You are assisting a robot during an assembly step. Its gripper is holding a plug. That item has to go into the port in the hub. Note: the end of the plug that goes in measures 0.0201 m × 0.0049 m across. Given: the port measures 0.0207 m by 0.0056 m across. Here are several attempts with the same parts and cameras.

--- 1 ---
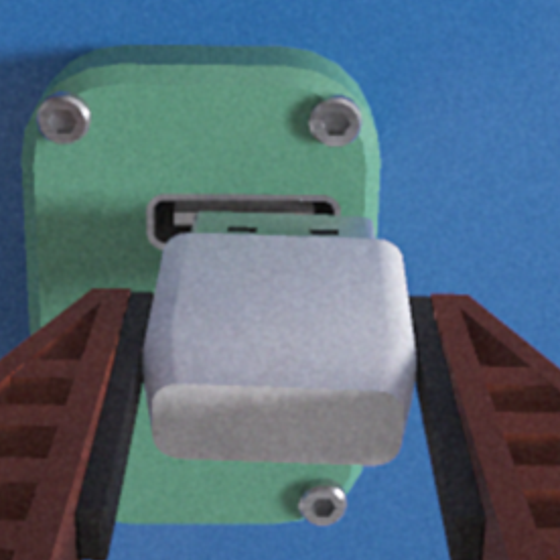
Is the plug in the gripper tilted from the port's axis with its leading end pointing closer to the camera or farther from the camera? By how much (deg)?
8° closer

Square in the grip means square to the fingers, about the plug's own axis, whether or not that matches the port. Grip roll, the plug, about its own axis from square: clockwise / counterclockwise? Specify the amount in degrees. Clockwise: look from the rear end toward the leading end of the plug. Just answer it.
0°
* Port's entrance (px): [243, 222]
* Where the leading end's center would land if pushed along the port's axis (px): [282, 221]

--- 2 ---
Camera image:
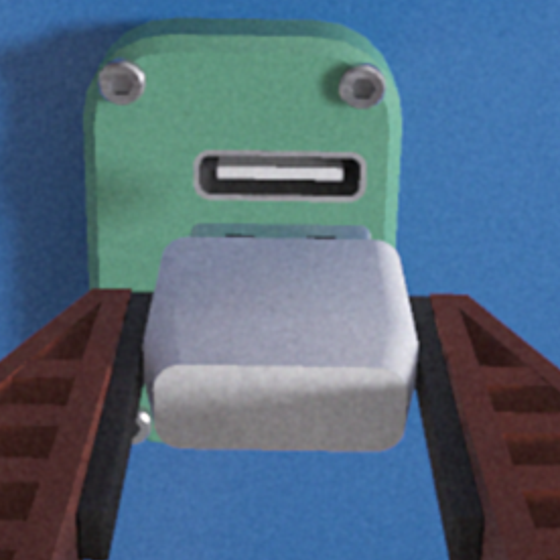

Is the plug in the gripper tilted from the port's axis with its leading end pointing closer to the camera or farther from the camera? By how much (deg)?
0°

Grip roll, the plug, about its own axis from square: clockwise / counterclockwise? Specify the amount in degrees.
0°
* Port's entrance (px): [280, 175]
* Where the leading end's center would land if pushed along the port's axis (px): [280, 175]

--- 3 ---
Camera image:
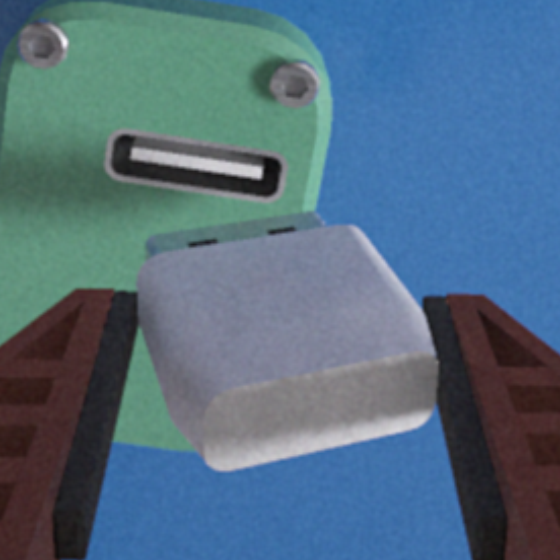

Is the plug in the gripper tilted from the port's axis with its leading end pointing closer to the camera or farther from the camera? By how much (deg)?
0°

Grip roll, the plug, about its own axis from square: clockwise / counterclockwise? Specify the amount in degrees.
0°
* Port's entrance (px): [196, 165]
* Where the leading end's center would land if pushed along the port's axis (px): [237, 191]

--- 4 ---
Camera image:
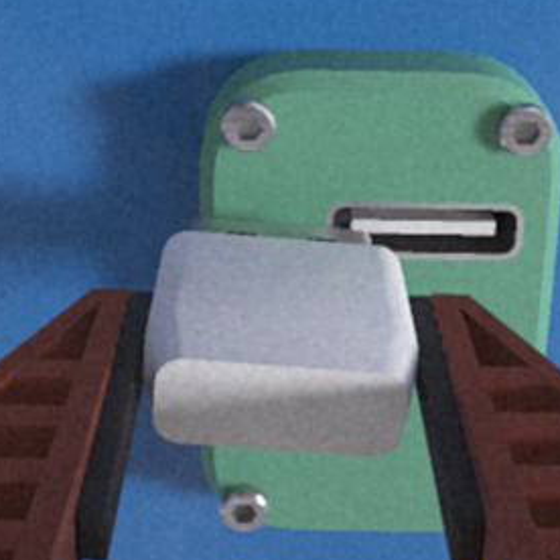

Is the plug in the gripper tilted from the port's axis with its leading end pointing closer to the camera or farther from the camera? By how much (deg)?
0°

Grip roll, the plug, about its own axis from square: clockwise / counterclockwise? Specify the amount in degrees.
4° clockwise
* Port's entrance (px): [424, 230]
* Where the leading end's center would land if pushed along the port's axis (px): [280, 242]

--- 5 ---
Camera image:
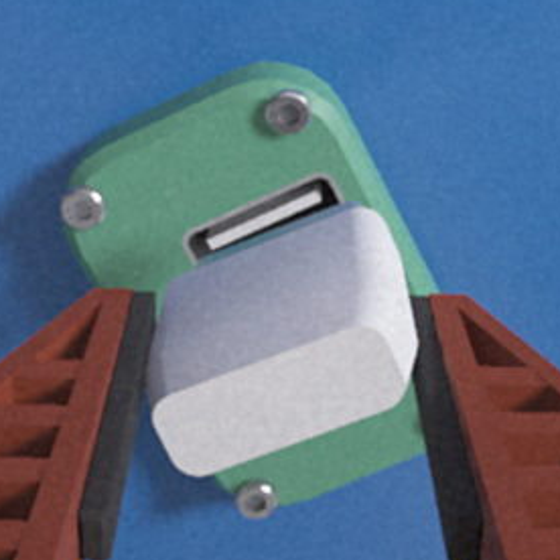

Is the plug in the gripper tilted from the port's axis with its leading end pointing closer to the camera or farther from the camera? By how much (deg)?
1° farther

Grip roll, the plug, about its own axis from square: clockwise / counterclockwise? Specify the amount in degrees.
24° counterclockwise
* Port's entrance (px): [263, 223]
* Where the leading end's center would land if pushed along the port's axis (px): [284, 178]

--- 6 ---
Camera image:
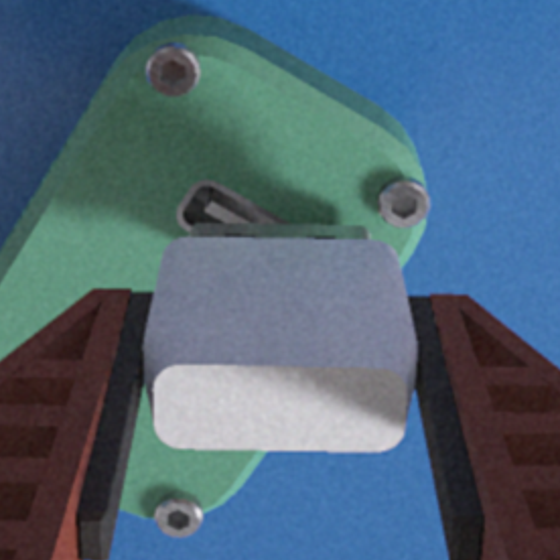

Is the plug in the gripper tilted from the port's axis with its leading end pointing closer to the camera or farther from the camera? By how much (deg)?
0°

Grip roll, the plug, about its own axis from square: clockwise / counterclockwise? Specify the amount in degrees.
0°
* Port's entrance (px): [267, 243]
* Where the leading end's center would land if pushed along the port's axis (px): [280, 234]
